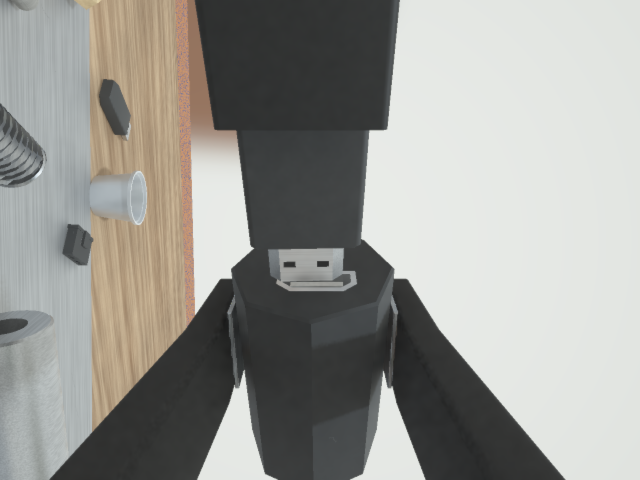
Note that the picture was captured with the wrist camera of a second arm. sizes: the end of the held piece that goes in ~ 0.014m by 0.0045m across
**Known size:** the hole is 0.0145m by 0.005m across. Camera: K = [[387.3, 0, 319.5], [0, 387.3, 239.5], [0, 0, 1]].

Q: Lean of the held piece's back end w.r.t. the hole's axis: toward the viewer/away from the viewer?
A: toward
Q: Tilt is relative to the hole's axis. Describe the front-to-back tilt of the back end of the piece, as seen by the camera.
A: Leaning toward the camera
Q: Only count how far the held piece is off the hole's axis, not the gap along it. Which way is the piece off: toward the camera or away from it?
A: Toward the camera, 4.3 mm.
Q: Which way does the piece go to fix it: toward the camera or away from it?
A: Away from the camera, 4.3 mm.
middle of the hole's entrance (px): [316, 280]
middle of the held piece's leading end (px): [306, 274]
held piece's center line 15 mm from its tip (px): [305, 207]
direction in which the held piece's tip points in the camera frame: [0.00, 0.82, 0.57]
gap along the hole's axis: 4.6 mm
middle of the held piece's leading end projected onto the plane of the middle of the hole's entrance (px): [307, 293]
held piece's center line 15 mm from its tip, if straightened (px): [305, 203]
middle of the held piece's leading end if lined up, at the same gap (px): [316, 262]
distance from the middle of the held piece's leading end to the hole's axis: 4.8 mm
